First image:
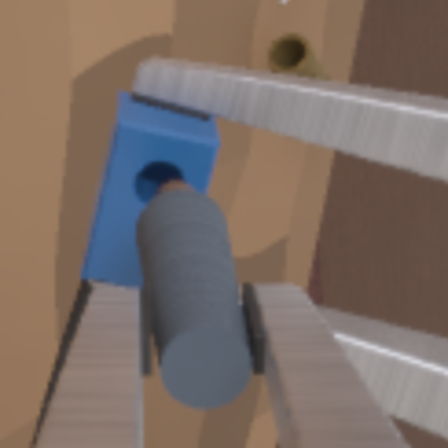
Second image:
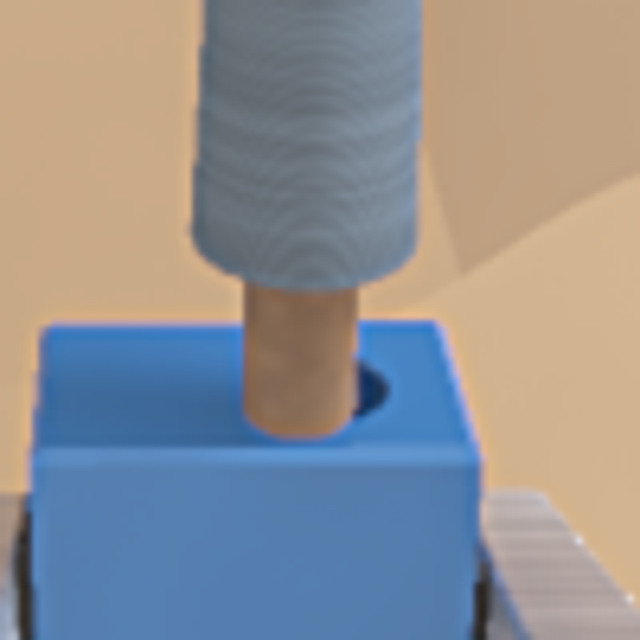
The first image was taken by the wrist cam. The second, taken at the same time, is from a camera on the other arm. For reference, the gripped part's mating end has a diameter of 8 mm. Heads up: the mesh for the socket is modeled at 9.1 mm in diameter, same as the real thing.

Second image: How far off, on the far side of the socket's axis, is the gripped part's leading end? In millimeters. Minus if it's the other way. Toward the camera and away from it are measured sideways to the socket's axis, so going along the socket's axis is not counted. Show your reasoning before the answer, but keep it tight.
The second image: tip at (297, 408), socket at (322, 385)
The first image: tip at (175, 201), socket at (159, 185)
Let g be the gap along the axis, d the offset away from the second image's camera, and s the offset to the right in the second image
s ≈ -1.8 mm
In the second image it looks -1.7 mm out along the axis: 0.85 g + 0.53 d = -1.7
In the first image it looks 2.7 mm across the axis (right is positive): -0.92 d + 0.39 s = 2.7
Solving: g = 0.3 mm, d = -3.7 mm
Final answer: -3.7
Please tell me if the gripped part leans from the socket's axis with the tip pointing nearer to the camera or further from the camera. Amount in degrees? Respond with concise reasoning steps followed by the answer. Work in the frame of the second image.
Tip at (297, 408)
20 mm back along its center line: (306, 159)
If it were straight, that would be at (304, 156)
The difference has a component of 3.1 px nearer to the camera
At about 6.3 px/mm, that's 3.1 / 6.3 = 0.5 mm
Its tail end leans asin(0.5 / 20) = 1° that way, so its tip points further from the camera
Final answer: 1° further
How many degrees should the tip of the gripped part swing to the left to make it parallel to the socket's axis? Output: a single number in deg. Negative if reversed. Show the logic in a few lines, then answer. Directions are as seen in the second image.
Tip at (297, 408)
20 mm back along its center line: (306, 159)
If it were straight, that would be at (304, 156)
The difference has a component of 2.3 px to the right
At about 14.98 px/mm, that's 2.3 / 14.98 = 0.2 mm
Its tail end leans asin(0.2 / 20) = 1° that way, so its tip points to the left
Final answer: -1
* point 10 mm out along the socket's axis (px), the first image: (161, 206)
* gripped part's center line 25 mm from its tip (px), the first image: (186, 259)
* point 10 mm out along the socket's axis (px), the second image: (326, 265)
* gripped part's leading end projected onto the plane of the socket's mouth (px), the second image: (297, 411)
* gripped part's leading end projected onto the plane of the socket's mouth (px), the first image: (175, 200)
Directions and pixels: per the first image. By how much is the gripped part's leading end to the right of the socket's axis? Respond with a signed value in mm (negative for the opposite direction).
2.6
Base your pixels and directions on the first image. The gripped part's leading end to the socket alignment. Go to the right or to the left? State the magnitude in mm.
2.6 mm left
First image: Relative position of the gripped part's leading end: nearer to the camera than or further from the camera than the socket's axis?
further
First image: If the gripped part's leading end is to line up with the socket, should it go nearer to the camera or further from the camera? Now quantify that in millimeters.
3.1 mm nearer
